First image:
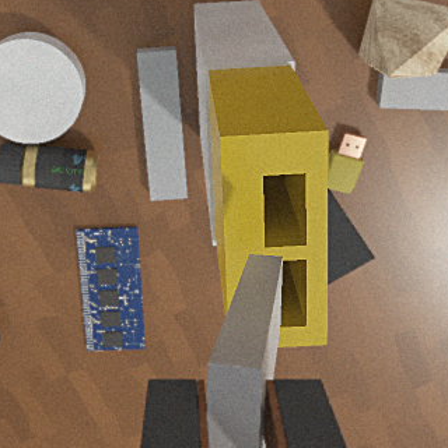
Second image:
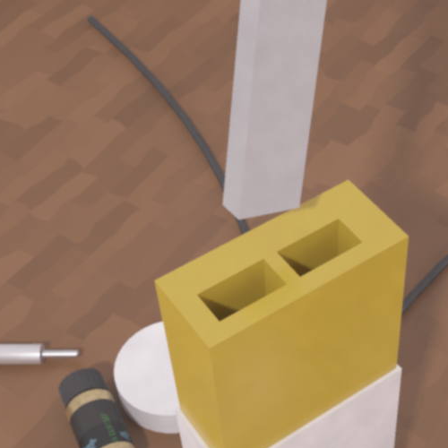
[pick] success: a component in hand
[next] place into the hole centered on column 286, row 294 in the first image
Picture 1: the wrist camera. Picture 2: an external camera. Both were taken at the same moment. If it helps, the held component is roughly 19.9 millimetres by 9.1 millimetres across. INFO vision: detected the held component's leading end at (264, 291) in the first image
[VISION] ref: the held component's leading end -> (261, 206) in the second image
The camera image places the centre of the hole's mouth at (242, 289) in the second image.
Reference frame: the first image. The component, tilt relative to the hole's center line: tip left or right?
right
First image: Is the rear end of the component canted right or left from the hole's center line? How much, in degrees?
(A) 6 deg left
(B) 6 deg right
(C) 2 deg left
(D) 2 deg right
A
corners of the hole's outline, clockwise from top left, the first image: (265, 261), (306, 259), (306, 326), (266, 328)
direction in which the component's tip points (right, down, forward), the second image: [-0.13, 0.85, 0.51]
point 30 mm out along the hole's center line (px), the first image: (302, 355)
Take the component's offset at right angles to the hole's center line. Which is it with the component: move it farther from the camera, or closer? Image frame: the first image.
Move it farther from the camera, 14.8 mm.
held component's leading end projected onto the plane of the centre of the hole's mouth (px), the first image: (257, 256)
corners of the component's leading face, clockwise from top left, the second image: (222, 205), (282, 193), (299, 207), (238, 219)
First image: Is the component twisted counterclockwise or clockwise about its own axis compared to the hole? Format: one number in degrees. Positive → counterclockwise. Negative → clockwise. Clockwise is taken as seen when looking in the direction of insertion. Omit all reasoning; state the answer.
-4
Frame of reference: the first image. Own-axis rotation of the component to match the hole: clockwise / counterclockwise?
counterclockwise
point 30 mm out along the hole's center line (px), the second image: (235, 217)
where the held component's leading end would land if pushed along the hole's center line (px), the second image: (264, 251)
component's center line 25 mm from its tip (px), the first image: (258, 319)
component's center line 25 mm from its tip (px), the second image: (270, 125)
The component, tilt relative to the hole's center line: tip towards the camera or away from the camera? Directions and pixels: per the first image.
away
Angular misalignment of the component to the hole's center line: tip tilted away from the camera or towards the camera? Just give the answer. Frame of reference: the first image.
away
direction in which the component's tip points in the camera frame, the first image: [0.19, -0.05, 0.98]
